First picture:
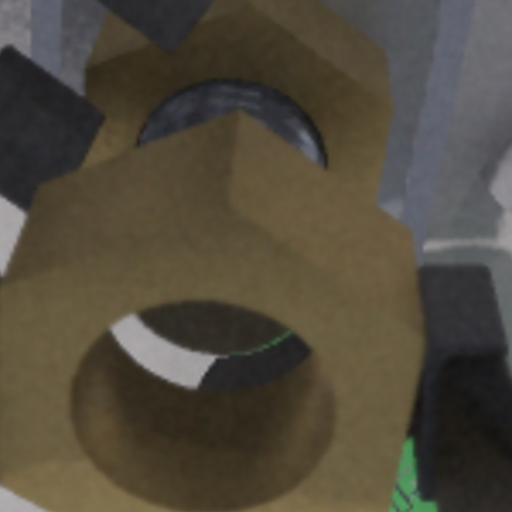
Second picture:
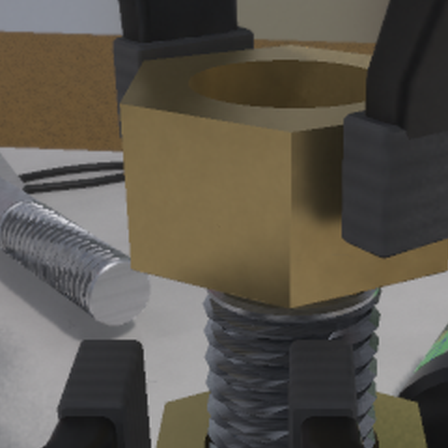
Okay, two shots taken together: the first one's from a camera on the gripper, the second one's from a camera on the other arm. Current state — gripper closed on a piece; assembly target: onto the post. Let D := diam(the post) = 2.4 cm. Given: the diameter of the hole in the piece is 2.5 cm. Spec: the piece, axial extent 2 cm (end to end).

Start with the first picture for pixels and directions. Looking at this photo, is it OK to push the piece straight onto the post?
Yes. It's lined up and straight, so slide it straight on.
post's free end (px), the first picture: (218, 273)
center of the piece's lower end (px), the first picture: (217, 296)
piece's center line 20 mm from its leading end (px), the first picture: (204, 410)
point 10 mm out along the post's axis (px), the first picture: (212, 323)
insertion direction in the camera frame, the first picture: [-0.02, -0.51, 0.86]
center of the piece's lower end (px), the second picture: (290, 238)
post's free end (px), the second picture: (292, 274)
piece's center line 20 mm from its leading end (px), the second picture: (291, 85)
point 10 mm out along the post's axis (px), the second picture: (292, 202)
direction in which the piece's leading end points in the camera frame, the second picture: [-0.02, 0.90, 0.45]
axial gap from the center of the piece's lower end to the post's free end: 5 mm
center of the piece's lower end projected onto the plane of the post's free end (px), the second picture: (290, 273)
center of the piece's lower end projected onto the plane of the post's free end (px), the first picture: (220, 272)
